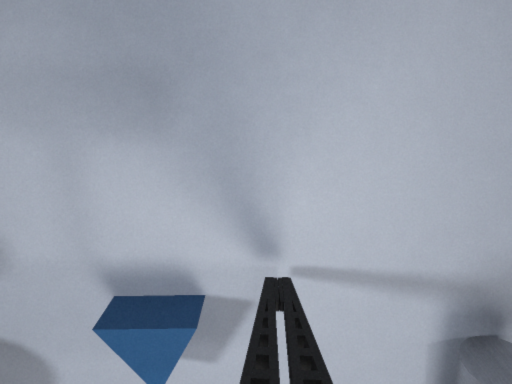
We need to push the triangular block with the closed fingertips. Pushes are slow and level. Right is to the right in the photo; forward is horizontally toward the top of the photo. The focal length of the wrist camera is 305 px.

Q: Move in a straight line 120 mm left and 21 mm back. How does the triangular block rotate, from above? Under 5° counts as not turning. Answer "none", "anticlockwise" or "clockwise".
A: none

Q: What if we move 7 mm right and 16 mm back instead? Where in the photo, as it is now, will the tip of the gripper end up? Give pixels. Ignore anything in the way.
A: (289, 306)

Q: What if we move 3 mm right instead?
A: (283, 282)

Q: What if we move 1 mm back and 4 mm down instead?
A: (277, 278)
